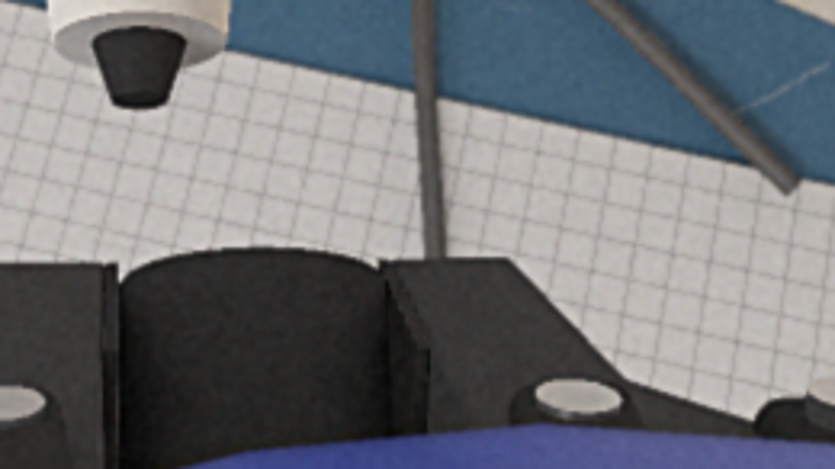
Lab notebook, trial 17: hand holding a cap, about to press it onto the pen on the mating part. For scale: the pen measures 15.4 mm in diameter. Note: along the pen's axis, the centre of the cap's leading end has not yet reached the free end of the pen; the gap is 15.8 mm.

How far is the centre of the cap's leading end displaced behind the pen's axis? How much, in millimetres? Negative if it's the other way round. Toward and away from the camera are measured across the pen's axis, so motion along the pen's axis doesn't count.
-4.9

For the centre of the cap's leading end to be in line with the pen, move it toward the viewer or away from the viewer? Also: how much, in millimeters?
4.9 mm away

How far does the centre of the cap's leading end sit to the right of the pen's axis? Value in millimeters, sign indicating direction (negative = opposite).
8.2

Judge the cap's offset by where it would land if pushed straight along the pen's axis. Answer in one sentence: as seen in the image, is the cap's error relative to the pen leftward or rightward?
Its error is rightward.

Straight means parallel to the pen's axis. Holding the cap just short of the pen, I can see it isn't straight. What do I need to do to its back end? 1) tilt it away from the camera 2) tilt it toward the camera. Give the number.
1

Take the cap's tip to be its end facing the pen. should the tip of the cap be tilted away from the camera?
no
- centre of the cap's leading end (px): (251, 281)
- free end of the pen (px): (139, 101)
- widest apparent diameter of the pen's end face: 58 px
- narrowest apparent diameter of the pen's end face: 19 px
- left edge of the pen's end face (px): (110, 101)
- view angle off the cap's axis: 75 degrees
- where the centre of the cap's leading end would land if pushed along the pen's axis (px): (245, 78)
